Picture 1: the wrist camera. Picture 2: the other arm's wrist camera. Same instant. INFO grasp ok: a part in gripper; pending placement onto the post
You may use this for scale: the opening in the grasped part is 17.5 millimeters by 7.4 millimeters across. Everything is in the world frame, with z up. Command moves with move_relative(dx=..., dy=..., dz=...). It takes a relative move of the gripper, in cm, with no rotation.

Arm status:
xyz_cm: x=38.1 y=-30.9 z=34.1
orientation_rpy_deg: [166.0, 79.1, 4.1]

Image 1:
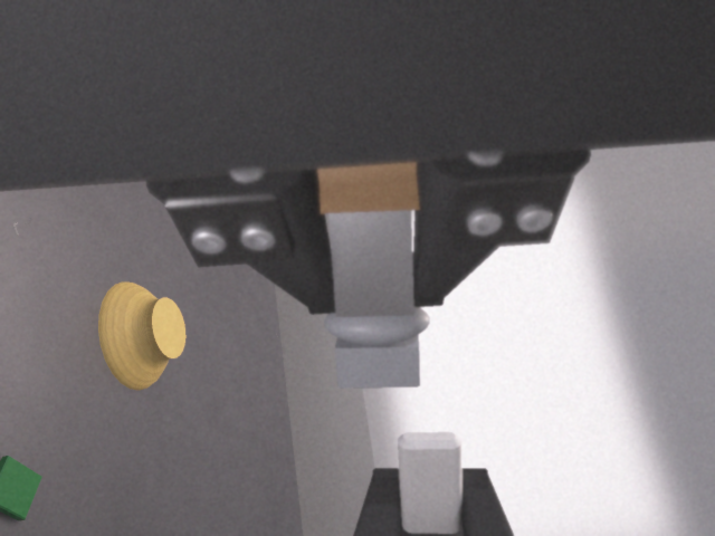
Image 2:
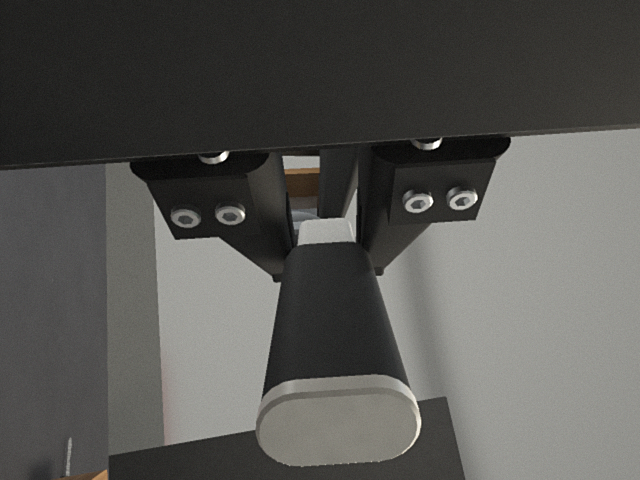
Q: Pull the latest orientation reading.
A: [166.0, 79.1, 4.1]
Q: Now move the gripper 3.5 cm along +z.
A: move_relative(dx=0.0, dy=0.0, dz=3.5)
